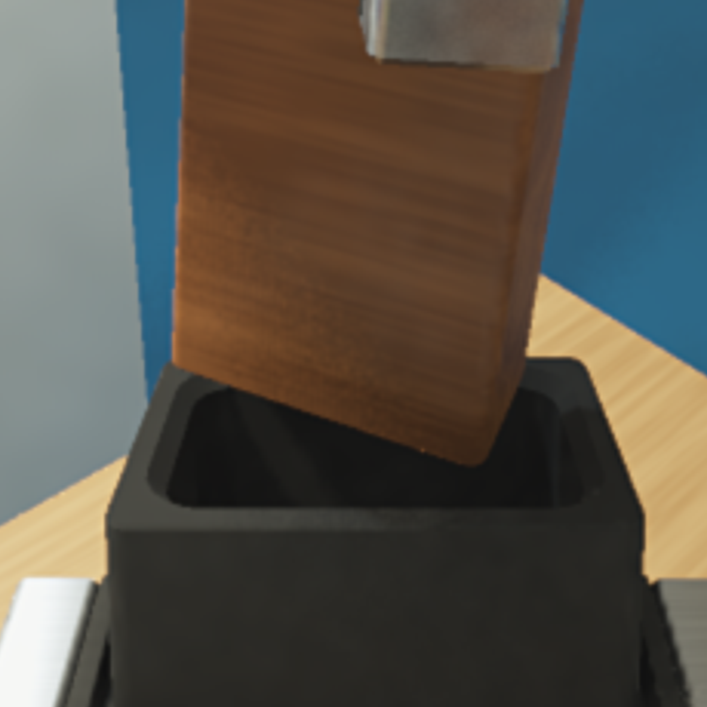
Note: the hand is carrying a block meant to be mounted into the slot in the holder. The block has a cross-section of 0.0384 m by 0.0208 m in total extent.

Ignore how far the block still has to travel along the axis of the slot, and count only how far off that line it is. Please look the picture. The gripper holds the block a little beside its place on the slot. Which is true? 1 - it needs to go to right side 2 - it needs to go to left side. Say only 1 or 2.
1
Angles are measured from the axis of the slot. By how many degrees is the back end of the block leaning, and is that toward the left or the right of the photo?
5°, toward the right.
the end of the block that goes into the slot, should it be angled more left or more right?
right
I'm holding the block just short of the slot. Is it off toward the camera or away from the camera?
It's off away from the camera.
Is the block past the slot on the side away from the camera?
Yes
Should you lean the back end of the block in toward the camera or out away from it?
away
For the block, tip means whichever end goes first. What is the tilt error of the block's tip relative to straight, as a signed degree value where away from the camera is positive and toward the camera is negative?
+10°
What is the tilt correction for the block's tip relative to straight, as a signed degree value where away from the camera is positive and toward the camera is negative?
-10°
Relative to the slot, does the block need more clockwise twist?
No.
